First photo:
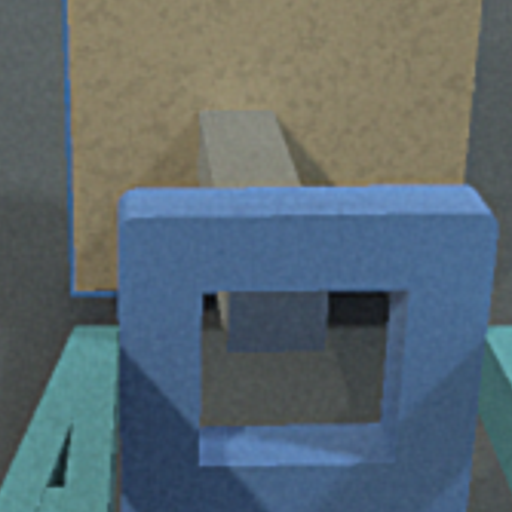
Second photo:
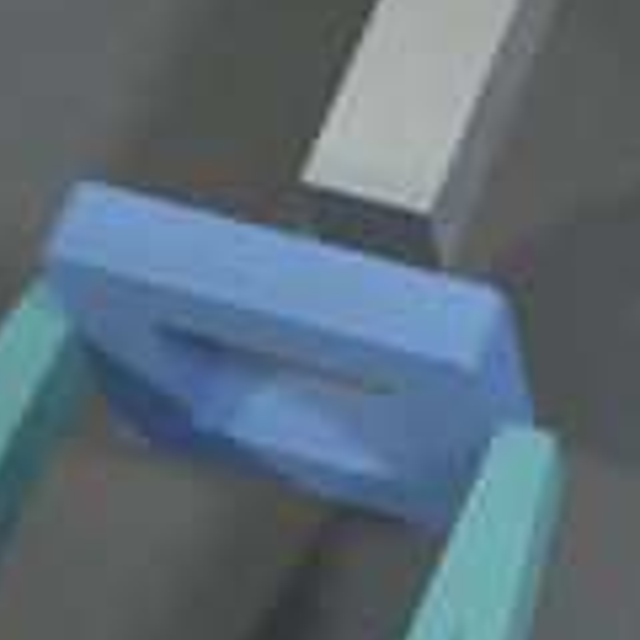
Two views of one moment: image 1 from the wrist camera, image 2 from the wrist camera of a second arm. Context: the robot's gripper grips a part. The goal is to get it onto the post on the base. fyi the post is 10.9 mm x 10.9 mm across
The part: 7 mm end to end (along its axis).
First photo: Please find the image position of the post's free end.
(278, 308)

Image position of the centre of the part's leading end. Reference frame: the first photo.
(291, 344)

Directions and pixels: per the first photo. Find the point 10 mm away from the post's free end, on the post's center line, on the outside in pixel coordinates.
(290, 357)

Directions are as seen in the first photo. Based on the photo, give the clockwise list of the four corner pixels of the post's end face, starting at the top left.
(229, 264), (330, 263), (325, 351), (227, 352)

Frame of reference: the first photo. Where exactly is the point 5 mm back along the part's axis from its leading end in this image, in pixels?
(299, 371)

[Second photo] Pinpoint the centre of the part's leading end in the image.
(321, 332)

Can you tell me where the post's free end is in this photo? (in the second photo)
(373, 229)

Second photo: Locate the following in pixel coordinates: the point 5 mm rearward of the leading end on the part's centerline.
(297, 388)

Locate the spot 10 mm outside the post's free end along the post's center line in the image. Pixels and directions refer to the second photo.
(327, 337)

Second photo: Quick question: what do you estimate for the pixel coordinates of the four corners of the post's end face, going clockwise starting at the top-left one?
(300, 180), (428, 214), (444, 276), (320, 243)

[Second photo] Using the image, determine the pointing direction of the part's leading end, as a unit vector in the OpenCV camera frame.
[0.27, -0.80, 0.54]

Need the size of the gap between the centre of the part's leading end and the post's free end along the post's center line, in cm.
1.05

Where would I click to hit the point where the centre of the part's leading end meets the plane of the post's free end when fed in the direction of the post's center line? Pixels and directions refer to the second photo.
(369, 218)

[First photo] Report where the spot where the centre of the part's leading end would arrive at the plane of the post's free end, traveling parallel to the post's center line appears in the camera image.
(278, 293)

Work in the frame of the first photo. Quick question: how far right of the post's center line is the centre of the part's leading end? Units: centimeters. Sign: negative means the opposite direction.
+0.04

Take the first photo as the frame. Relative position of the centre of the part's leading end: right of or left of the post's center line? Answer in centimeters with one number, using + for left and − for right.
-0.04

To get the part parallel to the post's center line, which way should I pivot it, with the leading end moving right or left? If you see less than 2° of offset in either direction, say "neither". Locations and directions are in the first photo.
neither

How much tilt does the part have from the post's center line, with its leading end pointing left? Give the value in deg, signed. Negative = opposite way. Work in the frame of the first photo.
0

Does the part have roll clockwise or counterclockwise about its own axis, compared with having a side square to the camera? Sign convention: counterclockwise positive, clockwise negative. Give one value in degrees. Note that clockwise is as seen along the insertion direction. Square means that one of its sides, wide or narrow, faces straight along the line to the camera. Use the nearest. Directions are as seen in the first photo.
-15

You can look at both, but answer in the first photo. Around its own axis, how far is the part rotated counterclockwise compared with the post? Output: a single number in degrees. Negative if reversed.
0

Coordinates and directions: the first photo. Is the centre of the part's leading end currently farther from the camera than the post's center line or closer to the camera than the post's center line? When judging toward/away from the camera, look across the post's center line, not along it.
closer

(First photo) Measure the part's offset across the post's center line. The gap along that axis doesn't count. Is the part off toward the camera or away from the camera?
toward the camera

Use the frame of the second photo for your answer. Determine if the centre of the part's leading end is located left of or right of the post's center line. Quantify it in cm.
0.06 cm left

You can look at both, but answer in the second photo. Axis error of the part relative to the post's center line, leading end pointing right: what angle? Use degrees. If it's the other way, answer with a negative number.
0
